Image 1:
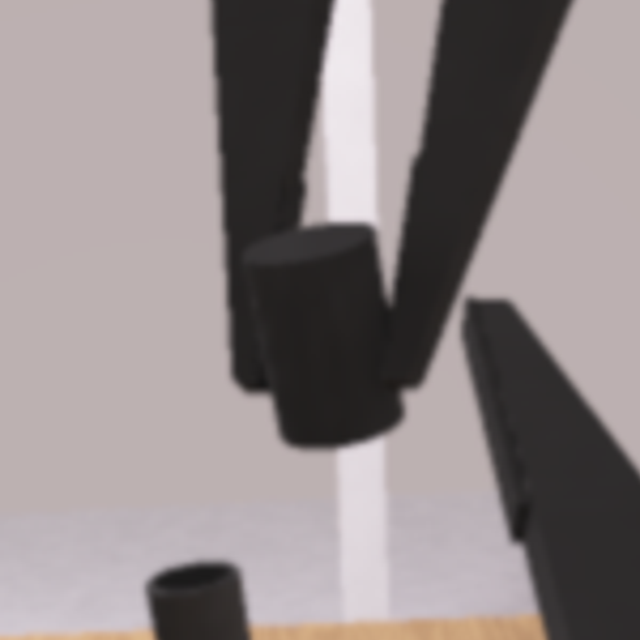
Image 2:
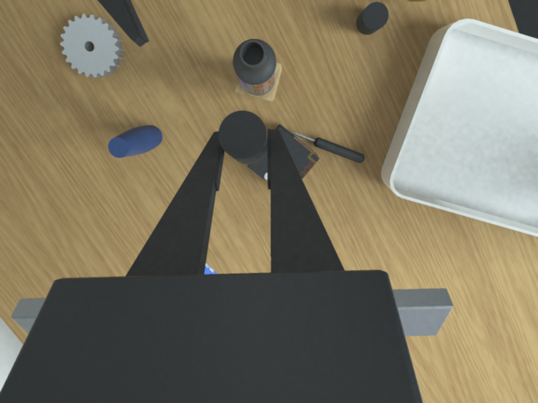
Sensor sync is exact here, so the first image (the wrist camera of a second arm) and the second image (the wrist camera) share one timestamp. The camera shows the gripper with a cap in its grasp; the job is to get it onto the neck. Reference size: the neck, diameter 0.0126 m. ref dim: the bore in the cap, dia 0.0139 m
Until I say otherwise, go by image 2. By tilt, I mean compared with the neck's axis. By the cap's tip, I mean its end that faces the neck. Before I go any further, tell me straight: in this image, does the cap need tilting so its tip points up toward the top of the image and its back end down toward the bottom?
Yes

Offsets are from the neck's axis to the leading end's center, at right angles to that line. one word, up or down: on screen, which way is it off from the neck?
down

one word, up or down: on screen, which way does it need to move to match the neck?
up

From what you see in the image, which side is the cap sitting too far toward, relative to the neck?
The left
